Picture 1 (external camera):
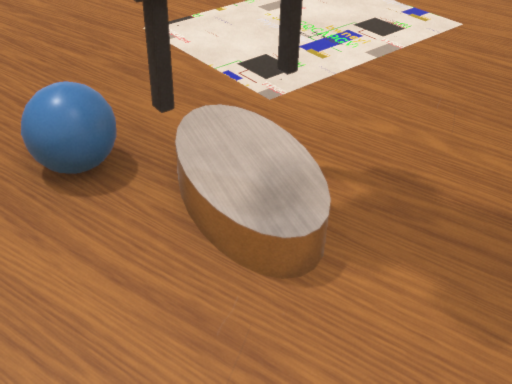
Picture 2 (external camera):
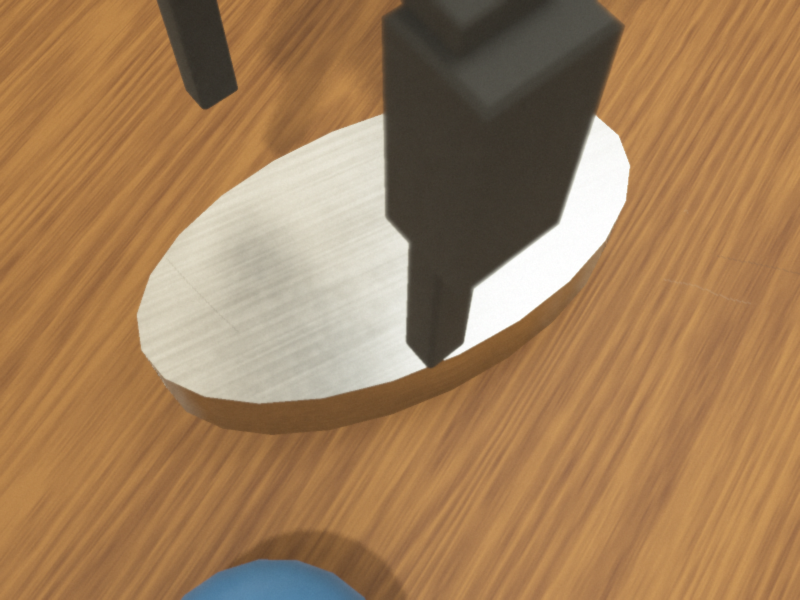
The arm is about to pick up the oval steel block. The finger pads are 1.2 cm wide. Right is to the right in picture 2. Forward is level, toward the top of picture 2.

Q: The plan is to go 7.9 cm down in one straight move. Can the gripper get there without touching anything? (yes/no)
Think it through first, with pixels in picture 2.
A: Path of the gripper's tip: [317, 210] to [334, 326]
Height above the table: 7.3 cm to -0.6 cm
After 4.3 cm, a finger hits the oval steel block at [255, 173].
Answer: no
